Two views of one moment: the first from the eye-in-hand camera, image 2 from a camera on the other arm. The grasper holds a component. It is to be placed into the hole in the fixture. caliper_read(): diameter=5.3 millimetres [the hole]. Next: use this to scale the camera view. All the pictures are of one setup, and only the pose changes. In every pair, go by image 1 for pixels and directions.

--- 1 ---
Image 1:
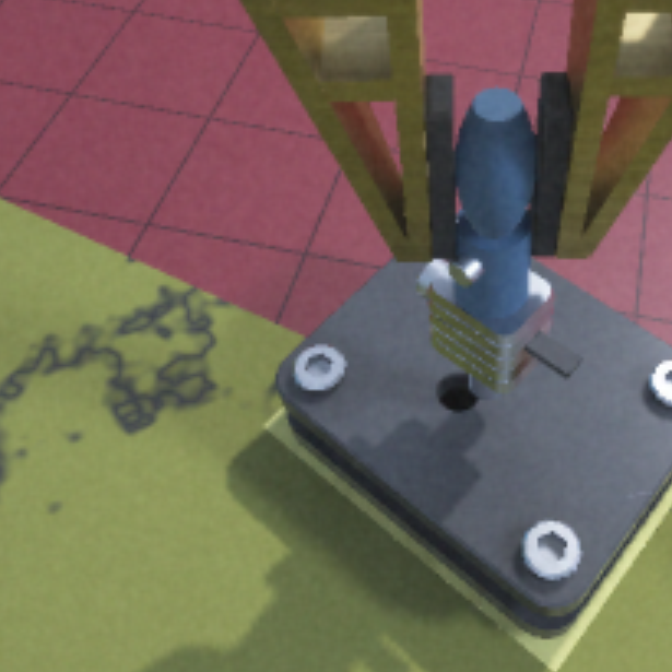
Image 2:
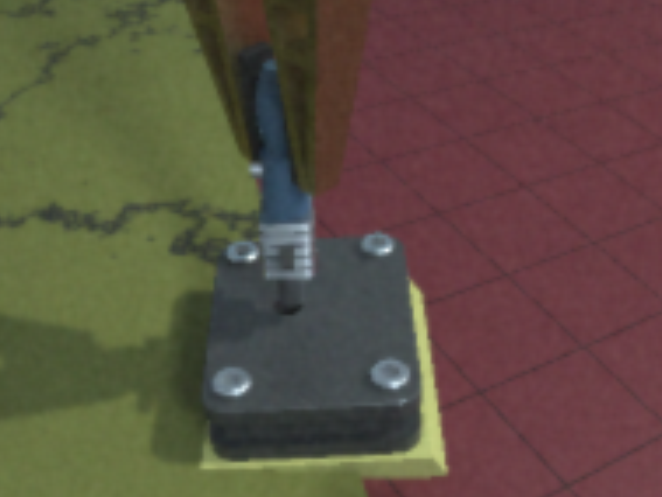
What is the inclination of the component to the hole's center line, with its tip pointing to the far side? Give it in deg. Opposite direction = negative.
-2
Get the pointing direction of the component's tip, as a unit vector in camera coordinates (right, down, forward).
[-0.01, 0.65, 0.76]
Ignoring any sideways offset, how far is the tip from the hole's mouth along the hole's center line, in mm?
4.5 mm

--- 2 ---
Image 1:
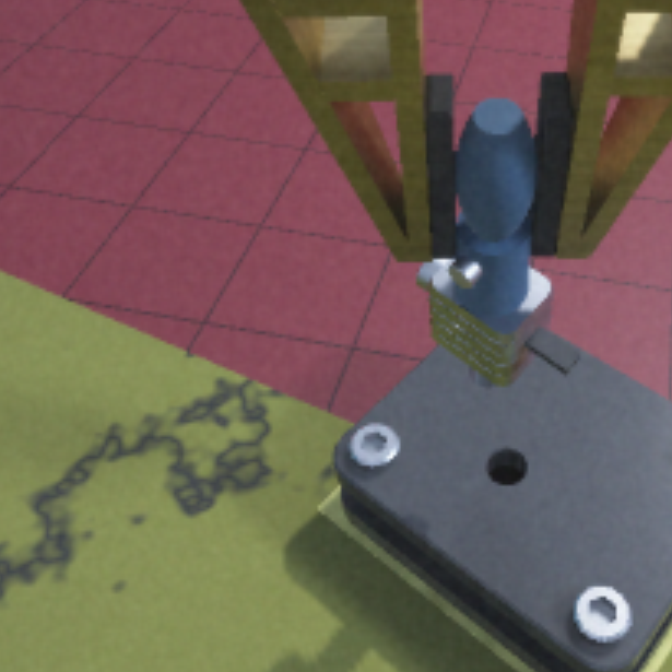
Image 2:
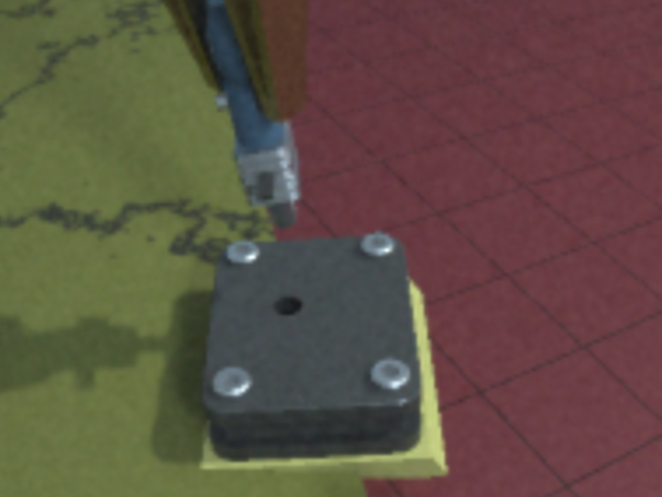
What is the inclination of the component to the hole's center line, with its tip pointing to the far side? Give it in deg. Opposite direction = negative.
10
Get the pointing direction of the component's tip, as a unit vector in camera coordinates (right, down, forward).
[-0.01, 0.60, 0.80]
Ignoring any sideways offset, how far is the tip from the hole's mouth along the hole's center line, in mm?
16.9 mm
